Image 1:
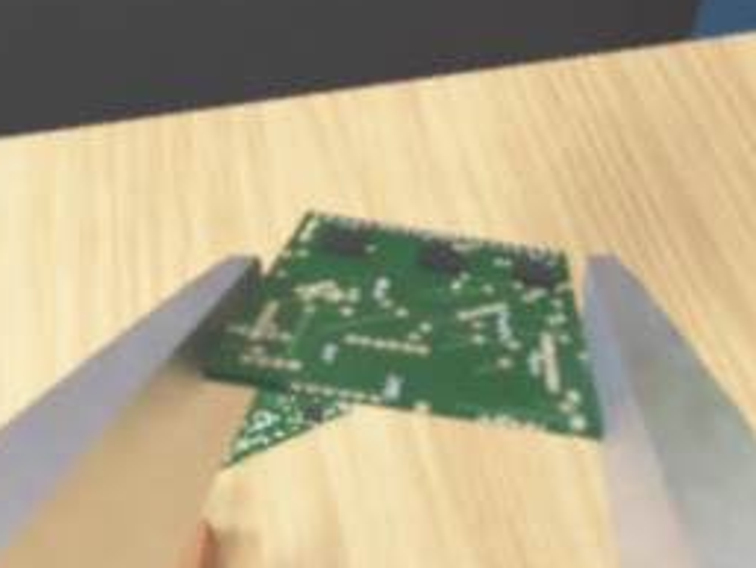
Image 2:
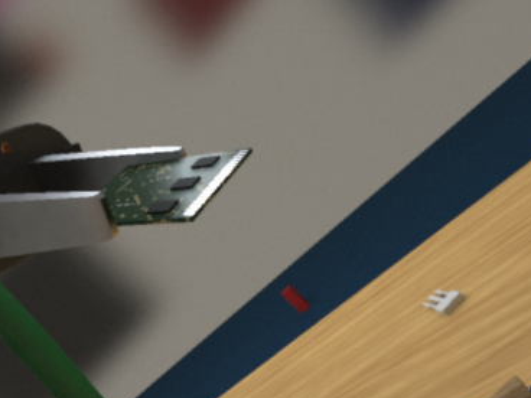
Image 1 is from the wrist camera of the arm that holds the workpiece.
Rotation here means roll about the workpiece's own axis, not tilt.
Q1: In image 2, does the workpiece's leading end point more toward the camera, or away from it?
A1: toward
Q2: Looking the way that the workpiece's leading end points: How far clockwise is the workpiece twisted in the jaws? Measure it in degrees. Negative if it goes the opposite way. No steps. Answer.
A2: 10
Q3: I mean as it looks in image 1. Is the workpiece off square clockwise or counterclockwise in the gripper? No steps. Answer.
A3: clockwise
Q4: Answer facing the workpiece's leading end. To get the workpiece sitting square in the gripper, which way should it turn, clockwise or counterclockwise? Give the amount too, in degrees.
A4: clockwise, 10°
